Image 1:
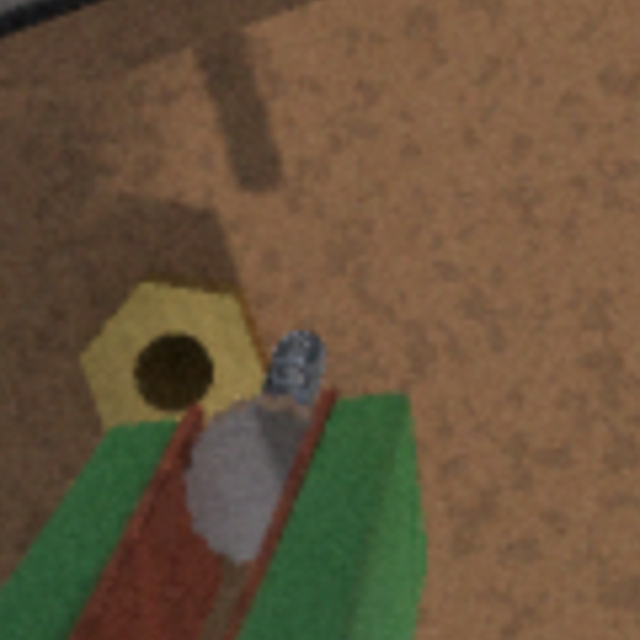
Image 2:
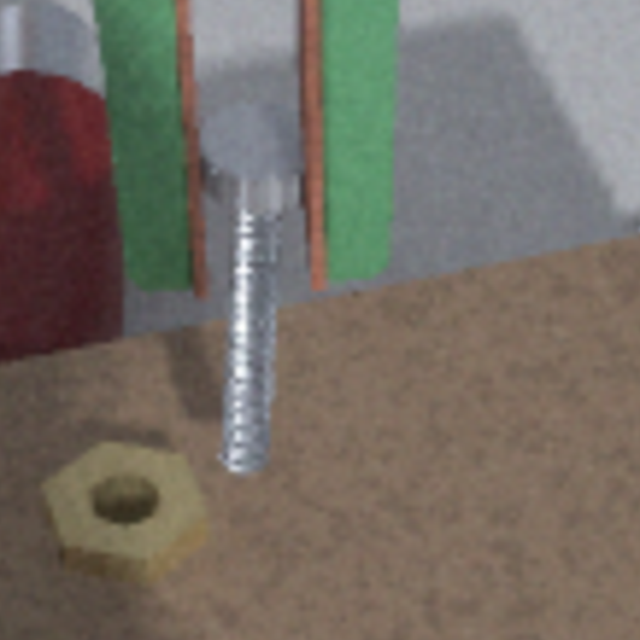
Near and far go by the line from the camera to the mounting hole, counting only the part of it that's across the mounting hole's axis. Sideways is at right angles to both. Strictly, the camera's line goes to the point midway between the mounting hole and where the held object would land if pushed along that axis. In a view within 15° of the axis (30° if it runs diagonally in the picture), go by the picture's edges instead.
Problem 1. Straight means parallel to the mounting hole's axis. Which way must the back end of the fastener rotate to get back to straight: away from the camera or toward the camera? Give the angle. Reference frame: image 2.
Toward the camera, 2.6°
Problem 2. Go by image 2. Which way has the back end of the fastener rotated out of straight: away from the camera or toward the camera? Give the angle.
Away from the camera, 2.6°
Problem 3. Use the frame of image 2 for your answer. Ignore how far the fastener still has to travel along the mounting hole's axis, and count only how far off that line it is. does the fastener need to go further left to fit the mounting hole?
yes
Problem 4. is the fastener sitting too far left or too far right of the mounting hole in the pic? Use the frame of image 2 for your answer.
too far right
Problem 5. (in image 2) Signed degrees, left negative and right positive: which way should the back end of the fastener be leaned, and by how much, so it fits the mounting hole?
-2.3°
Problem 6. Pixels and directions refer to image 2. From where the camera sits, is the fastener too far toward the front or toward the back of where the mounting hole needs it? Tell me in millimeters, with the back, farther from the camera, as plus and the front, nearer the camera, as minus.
+0.9 mm
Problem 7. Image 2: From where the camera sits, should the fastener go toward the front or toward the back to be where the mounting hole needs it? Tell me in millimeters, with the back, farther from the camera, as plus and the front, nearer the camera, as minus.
-0.9 mm
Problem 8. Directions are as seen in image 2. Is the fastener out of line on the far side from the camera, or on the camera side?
On the far side from the camera, 0.9 mm.
